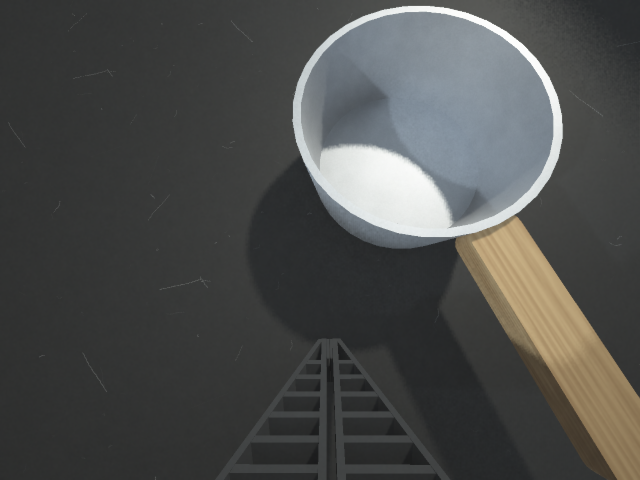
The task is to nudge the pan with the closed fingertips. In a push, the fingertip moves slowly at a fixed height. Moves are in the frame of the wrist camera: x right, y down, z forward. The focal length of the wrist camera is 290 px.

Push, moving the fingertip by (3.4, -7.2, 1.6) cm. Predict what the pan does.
It slides along with almost no turn.

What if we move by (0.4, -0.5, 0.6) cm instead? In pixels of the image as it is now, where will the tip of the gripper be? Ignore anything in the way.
(336, 335)
